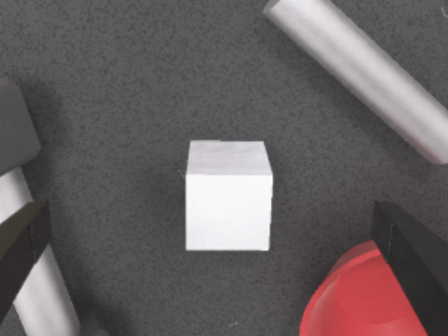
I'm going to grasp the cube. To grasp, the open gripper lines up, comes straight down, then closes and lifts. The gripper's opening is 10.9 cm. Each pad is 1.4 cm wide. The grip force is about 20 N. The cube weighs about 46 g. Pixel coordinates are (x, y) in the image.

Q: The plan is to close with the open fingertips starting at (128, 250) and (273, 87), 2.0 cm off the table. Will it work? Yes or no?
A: No
